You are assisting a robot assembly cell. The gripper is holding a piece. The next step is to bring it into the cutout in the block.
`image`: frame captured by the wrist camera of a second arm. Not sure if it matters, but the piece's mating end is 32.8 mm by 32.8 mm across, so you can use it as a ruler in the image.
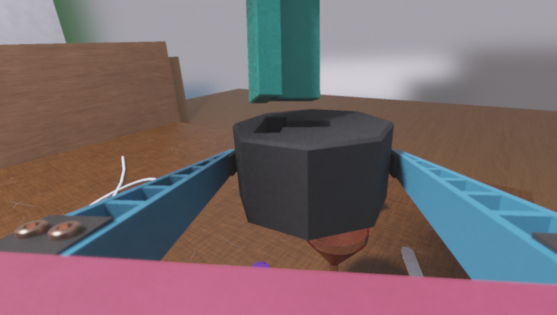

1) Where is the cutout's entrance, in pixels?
[294, 123]
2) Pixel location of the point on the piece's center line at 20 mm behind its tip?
[284, 59]
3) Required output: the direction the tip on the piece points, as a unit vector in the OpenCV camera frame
[0.02, 0.99, 0.10]
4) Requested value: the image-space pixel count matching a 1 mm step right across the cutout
2.0
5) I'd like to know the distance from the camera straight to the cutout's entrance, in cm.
13.9 cm
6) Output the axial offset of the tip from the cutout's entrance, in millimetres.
11
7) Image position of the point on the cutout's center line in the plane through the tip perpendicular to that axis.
[293, 101]
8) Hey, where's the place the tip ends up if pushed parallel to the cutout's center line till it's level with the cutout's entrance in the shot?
[286, 121]
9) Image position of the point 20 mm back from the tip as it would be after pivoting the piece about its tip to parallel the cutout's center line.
[284, 58]
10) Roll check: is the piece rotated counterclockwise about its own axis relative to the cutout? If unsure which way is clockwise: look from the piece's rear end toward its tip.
yes
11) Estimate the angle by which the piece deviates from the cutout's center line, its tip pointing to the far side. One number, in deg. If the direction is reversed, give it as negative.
-14
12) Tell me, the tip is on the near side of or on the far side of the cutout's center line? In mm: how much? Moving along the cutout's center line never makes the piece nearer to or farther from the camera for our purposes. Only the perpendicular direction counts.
Hard to tell from this view: probably between 1 mm to the near side and 9 mm to the far side. I'd look again from closer, or from another side.
